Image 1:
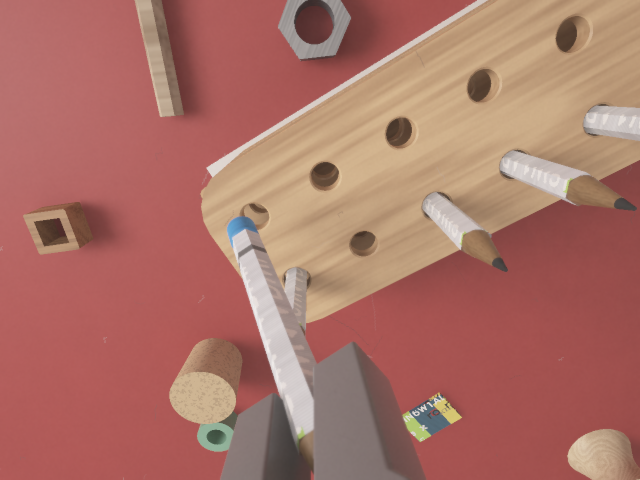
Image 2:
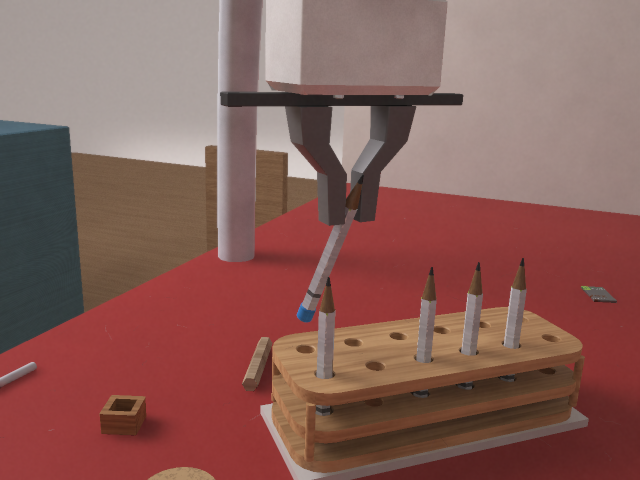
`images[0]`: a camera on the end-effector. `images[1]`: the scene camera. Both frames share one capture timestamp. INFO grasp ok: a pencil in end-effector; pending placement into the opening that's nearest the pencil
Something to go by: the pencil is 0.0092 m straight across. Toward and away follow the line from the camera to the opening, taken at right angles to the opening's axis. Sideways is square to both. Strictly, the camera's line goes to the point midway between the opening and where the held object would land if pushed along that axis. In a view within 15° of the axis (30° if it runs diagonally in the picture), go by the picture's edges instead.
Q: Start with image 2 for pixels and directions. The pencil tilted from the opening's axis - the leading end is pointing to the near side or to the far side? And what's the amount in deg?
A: 14° to the far side
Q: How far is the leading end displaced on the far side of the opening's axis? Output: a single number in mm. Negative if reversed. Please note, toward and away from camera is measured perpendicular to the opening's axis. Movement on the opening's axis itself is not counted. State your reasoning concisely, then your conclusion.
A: Image 2: leading end at x=303, y=318, opening at x=305, y=348
Image 1: leading end at x=240, y=227, opening at x=255, y=217
Let g be the gap along the axis, d the offset away from image 2's camera, and s the offset to the right in image 2
s ≈ -1.7 mm
In image 2 it looks 17.2 mm out along the axis: 0.89 g + 0.45 d = 17.2
In image 1 it looks 4.9 mm out along the axis: 0.33 g - 0.76 d - 0.55 s = 4.9
Solving: g = 18.0 mm, d = 2.6 mm
Answer: 2.6
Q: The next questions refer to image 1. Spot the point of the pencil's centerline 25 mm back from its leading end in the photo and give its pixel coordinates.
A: x=256, y=270
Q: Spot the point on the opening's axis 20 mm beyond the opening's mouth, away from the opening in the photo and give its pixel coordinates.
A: x=246, y=236
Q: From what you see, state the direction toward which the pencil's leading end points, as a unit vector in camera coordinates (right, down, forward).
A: [-0.33, -0.49, 0.81]
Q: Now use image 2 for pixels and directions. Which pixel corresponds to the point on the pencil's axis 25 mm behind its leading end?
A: x=317, y=284
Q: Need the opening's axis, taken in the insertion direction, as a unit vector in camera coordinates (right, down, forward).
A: [-0.03, 0.96, 0.28]
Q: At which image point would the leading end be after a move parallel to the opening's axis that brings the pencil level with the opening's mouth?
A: x=302, y=346
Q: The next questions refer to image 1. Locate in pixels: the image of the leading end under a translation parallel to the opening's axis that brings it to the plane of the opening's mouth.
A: x=248, y=211
